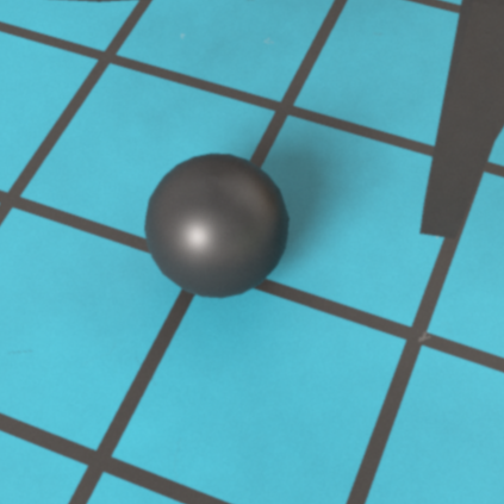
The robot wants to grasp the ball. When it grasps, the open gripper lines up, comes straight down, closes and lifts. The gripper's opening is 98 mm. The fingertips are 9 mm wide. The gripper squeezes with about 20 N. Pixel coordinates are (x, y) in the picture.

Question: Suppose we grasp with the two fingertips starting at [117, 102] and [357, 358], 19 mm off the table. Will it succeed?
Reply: Yes
